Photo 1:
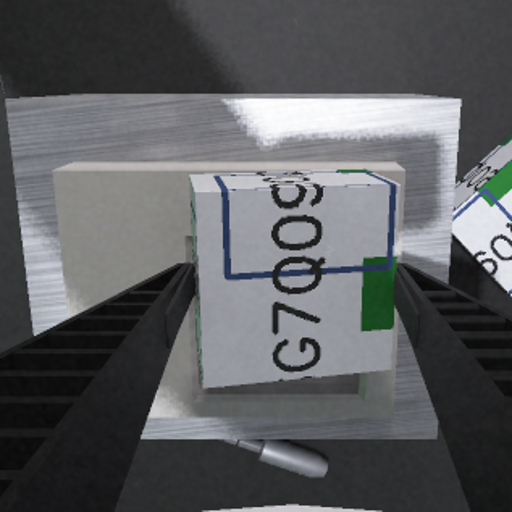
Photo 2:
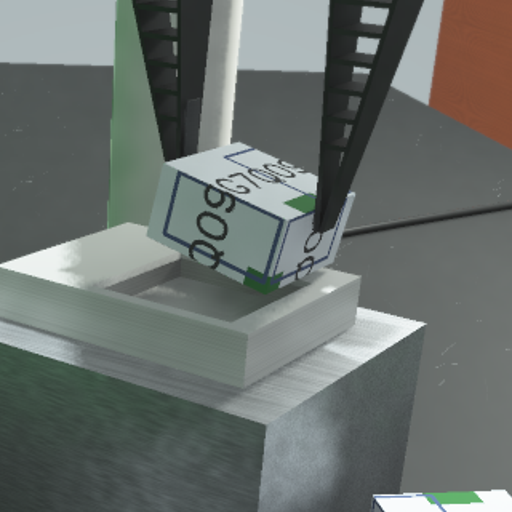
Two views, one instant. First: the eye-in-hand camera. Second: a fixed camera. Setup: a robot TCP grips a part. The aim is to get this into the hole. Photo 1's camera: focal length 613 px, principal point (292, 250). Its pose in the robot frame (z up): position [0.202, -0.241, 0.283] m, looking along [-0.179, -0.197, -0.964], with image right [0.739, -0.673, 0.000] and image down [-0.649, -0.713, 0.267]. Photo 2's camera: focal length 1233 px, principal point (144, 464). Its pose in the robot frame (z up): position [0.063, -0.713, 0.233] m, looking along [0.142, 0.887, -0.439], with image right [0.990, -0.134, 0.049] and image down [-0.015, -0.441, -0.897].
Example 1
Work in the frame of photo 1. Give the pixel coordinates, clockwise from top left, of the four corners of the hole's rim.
(191, 241), (364, 241), (359, 397), (198, 397)
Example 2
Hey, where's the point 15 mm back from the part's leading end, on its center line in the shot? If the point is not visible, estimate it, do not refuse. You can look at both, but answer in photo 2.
(252, 212)
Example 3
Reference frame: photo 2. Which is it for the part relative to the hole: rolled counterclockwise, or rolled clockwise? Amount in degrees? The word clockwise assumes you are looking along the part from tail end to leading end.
0.0 deg
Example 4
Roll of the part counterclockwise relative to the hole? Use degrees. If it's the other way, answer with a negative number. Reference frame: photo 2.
0.0
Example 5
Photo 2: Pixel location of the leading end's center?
(241, 249)
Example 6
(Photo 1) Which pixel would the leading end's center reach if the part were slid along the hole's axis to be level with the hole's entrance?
(280, 250)
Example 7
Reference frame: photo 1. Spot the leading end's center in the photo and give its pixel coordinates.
(280, 257)
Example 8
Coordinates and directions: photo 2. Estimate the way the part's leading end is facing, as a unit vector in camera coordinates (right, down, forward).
[-0.22, 0.82, 0.53]
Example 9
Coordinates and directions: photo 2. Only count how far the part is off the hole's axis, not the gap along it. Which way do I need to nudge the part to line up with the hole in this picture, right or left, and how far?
Left, 12.7 mm
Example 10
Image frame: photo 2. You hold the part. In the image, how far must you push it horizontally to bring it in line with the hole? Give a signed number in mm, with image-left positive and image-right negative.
+12.7 mm
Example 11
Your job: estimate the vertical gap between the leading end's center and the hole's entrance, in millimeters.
7.8
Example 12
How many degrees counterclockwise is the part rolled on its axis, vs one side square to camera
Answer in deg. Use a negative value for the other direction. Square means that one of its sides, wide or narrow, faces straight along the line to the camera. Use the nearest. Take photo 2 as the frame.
-25.6
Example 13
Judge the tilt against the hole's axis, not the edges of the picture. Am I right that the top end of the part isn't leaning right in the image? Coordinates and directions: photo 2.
No
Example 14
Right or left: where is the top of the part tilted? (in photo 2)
right
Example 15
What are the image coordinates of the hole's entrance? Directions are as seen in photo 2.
(203, 284)
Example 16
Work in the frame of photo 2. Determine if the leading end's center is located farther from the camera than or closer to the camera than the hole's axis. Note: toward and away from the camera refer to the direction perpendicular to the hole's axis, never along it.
Farther
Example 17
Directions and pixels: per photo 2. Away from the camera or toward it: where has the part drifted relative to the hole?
Away from it
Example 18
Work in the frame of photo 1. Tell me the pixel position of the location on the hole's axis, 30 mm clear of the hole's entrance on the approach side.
(276, 363)
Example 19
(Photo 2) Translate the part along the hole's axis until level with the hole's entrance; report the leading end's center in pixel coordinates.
(239, 270)
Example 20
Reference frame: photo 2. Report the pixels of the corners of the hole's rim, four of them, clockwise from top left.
(98, 285), (181, 253), (305, 283), (229, 319)
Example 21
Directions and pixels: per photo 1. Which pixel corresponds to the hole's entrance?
(278, 322)
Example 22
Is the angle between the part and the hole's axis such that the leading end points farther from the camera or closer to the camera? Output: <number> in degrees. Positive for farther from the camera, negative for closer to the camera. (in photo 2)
+6.2
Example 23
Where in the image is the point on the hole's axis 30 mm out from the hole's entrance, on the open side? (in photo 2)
(209, 201)
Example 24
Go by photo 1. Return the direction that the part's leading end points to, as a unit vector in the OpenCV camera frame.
[-0.21, -0.26, 0.94]
